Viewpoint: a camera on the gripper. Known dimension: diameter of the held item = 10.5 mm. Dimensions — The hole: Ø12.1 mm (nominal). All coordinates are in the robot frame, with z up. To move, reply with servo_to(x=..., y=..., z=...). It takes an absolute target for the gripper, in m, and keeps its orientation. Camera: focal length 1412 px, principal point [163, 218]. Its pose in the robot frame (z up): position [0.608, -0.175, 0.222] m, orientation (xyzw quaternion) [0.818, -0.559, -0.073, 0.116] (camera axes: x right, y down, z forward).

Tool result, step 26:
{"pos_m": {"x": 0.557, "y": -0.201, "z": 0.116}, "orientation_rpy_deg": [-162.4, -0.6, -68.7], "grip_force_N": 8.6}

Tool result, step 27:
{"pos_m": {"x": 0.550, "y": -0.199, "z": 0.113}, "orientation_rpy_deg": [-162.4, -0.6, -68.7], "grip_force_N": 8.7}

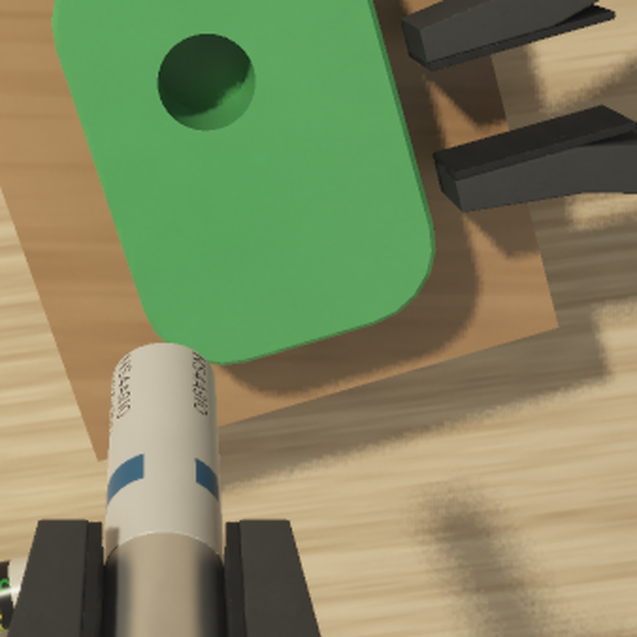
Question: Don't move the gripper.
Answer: servo_to(x=0.550, y=-0.199, z=0.113)
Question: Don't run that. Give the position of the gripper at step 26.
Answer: {"x": 0.557, "y": -0.201, "z": 0.116}
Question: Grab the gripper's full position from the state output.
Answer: {"x": 0.550, "y": -0.199, "z": 0.113}
